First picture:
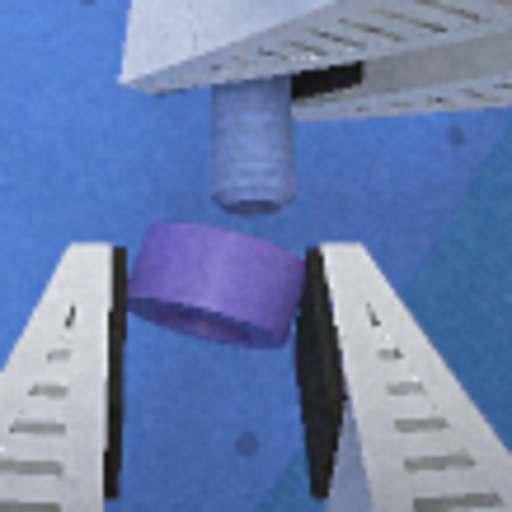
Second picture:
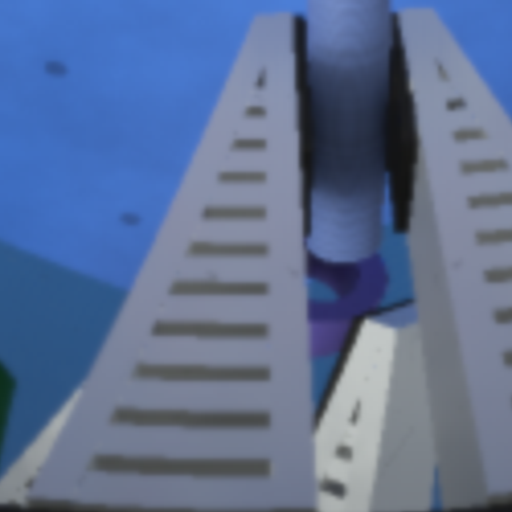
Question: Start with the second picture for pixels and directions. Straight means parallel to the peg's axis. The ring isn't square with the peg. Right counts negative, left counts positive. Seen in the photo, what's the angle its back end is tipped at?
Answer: 13°
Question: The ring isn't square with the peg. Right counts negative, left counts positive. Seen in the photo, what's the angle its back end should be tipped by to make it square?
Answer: -13°
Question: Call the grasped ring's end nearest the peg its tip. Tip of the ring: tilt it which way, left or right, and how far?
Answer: 13° to the left
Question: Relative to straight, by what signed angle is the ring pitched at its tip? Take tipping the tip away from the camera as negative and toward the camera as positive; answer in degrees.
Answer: +10°
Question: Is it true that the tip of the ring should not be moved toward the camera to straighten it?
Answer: Yes
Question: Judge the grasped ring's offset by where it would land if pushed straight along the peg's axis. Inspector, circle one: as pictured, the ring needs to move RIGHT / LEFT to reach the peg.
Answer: Right
